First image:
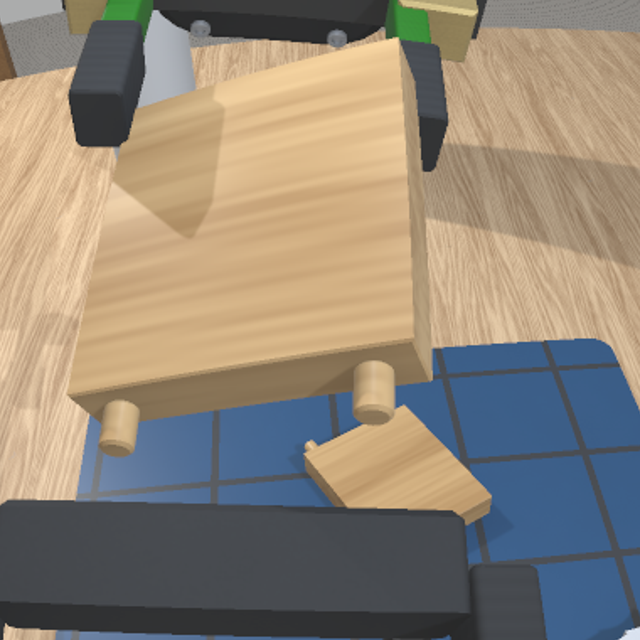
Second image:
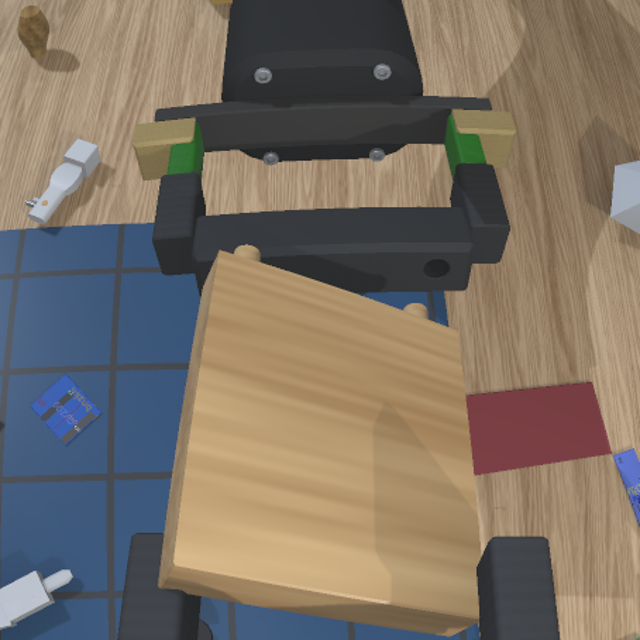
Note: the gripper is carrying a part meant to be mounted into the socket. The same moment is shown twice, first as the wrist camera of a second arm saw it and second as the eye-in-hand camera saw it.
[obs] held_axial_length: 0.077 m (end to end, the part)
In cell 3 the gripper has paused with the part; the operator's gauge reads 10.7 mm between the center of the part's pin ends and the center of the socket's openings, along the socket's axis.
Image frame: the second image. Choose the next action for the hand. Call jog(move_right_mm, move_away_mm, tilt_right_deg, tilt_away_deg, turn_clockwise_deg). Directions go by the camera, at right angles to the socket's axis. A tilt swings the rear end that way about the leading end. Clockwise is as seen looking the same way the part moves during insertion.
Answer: jog(4.2, 7.1, 3, 0, -25)

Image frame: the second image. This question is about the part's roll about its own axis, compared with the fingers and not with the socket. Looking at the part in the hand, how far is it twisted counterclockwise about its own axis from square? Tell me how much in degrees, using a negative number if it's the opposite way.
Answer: -25
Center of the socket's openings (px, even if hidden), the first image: (202, 517)
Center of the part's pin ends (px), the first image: (236, 435)
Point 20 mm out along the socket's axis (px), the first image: (207, 400)
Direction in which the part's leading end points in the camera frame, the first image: [-0.08, 0.93, -0.35]
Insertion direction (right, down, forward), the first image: [-0.02, 0.94, -0.35]
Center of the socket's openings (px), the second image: (351, 270)
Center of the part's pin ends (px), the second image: (334, 281)
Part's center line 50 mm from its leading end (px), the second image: (331, 468)
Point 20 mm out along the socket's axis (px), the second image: (357, 329)
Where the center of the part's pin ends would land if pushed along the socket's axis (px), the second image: (332, 251)
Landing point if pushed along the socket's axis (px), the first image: (234, 501)
